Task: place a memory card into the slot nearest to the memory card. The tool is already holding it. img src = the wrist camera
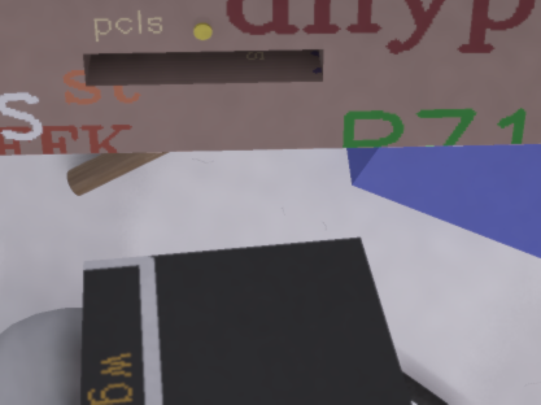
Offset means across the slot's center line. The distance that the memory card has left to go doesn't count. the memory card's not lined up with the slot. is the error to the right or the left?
to the right

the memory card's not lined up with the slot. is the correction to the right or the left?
to the left

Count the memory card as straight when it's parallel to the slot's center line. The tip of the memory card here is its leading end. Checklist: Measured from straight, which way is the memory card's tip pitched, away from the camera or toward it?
The tip is pitched 5.2° away from the camera.

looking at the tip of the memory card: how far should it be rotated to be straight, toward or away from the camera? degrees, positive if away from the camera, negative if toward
-5.2°

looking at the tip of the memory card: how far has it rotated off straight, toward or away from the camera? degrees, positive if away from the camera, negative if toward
+5.2°

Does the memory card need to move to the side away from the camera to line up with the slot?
Yes

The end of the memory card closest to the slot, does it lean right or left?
It leans left.

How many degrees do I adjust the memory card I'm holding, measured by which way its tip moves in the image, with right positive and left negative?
5.1°
